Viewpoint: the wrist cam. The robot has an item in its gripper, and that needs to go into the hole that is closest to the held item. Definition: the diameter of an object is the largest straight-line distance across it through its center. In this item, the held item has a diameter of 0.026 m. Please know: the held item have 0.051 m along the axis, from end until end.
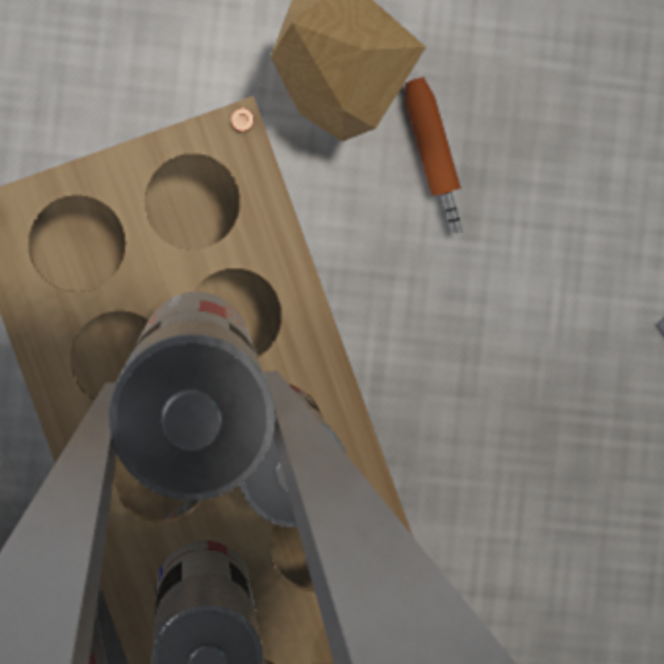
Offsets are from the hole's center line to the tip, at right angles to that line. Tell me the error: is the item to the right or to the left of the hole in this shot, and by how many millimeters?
To the left, 11.2 millimeters
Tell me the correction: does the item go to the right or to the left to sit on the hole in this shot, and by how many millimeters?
To the right, 11.2 millimeters
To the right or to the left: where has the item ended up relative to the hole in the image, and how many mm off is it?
To the left, 11.2 mm
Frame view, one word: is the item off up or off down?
down
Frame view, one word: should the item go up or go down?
up
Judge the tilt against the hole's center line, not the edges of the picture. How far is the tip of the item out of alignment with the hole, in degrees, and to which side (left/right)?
2 degrees, right
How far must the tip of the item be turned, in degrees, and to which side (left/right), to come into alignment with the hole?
2 degrees, left
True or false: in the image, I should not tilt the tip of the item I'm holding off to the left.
False
